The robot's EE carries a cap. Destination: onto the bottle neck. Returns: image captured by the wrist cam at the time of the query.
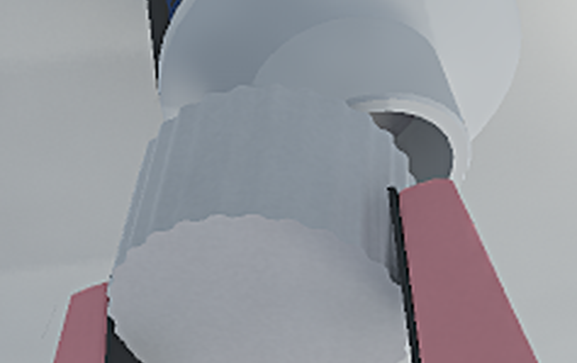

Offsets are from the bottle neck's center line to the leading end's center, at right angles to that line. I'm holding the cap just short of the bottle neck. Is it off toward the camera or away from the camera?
It's off toward the camera.
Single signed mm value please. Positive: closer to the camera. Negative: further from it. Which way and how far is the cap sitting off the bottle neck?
6
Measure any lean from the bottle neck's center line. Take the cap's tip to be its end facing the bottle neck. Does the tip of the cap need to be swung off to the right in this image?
No.
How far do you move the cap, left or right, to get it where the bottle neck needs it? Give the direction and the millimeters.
11 mm right
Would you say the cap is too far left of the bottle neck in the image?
Yes
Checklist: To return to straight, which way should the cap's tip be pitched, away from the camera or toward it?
The tip should be pitched 6° toward the camera.
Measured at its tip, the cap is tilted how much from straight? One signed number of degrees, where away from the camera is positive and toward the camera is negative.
+6°
